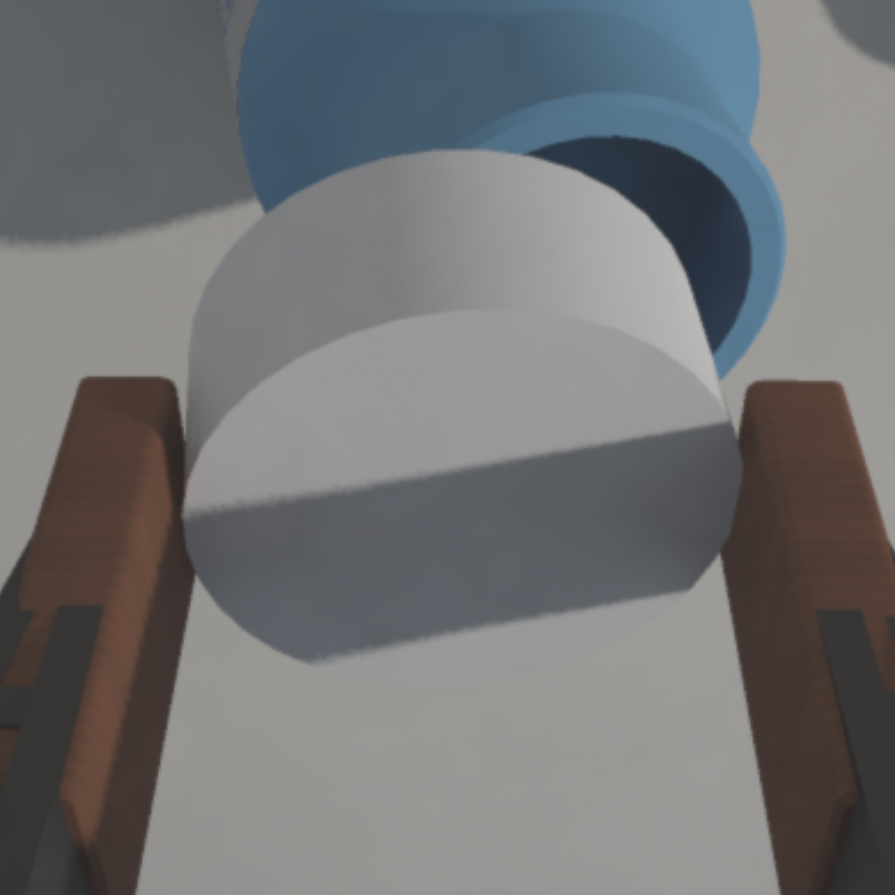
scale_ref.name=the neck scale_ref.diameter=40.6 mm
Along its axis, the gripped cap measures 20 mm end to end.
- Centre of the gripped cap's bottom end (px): (444, 360)
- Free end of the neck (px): (580, 296)
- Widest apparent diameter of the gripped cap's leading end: 506 px
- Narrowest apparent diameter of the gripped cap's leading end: 373 px
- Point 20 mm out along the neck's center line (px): (637, 432)
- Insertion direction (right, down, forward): [-0.18, -0.67, 0.72]
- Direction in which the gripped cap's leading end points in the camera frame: [-0.10, -0.73, 0.67]
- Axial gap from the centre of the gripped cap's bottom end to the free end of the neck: 4 mm
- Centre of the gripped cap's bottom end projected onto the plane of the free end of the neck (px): (436, 332)
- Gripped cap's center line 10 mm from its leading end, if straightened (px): (464, 429)

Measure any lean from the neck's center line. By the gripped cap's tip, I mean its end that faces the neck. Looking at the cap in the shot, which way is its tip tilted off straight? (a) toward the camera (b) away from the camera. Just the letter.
a

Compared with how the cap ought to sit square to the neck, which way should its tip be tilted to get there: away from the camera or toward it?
Away from the camera

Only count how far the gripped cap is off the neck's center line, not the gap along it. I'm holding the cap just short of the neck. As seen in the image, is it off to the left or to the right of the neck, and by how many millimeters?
To the left, 14 mm

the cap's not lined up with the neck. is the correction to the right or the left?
to the right

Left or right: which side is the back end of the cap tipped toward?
Left

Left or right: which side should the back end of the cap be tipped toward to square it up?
Right
